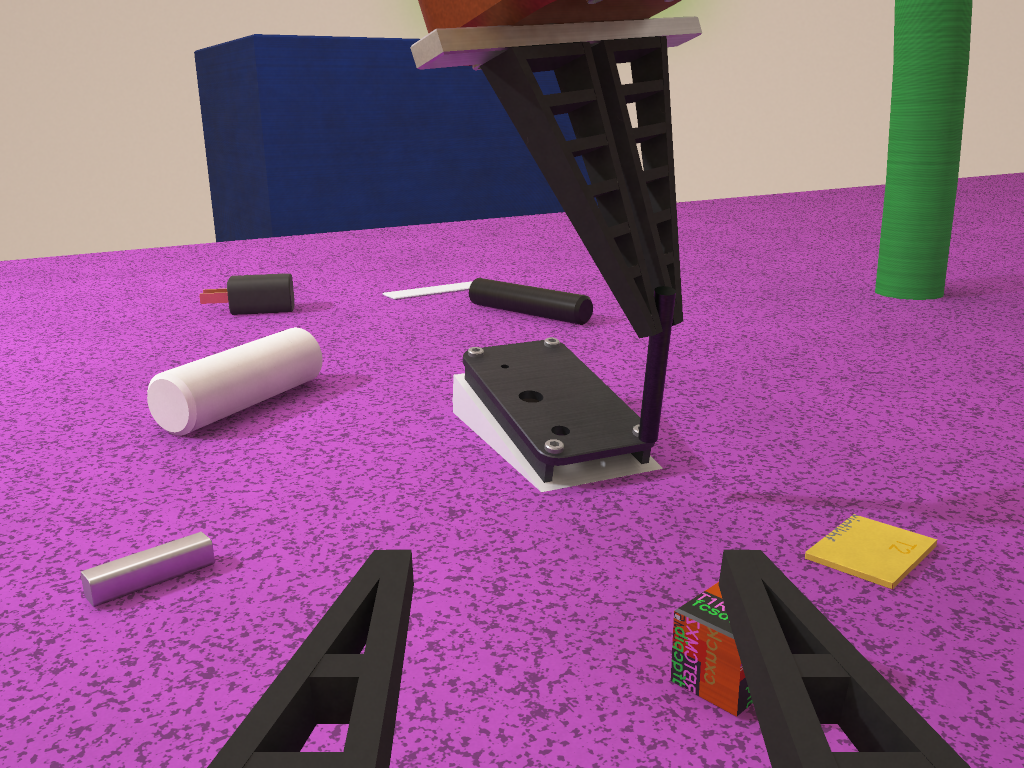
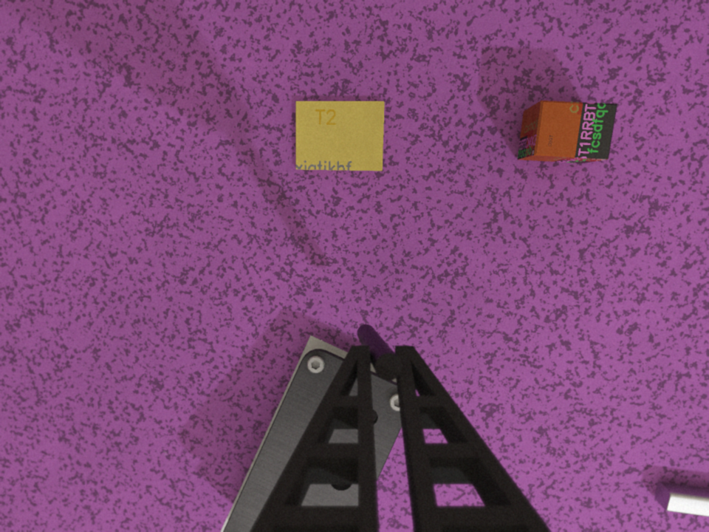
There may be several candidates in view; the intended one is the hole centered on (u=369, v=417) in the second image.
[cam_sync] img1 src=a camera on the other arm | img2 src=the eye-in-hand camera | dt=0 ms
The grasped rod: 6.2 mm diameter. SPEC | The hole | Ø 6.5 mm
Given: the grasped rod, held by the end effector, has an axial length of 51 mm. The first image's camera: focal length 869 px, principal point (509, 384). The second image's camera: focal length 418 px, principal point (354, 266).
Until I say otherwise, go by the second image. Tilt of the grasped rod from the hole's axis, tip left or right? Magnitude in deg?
4.2° left
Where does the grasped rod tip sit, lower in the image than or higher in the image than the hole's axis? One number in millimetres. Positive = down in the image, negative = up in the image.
-33
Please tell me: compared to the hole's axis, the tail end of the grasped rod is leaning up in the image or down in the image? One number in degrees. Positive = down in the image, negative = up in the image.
0.0
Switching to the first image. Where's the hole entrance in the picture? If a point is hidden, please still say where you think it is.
(560, 430)
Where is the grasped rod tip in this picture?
(648, 437)
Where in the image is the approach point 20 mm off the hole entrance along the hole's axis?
(566, 378)
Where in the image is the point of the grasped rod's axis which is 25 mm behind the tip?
(656, 368)
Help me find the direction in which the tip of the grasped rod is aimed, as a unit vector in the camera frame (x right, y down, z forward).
[-0.01, 0.85, 0.52]
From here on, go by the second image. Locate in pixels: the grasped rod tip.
(365, 333)
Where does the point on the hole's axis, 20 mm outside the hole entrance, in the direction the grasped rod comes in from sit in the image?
(371, 438)
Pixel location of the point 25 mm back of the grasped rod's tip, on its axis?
(374, 346)
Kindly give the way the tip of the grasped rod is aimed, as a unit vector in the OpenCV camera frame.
[-0.07, 0.01, 1.00]
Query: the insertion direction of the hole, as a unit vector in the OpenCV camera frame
[0.00, 0.01, 1.00]
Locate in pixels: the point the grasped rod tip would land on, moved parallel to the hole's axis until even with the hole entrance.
(364, 328)
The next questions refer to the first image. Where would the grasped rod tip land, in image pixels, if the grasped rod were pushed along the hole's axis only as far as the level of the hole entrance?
(642, 469)
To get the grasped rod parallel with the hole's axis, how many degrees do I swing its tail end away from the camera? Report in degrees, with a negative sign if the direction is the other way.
3.5
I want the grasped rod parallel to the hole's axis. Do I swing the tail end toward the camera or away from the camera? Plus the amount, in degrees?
3.5° away
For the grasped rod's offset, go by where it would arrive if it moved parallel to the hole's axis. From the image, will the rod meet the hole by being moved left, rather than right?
Yes
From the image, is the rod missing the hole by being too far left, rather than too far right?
No
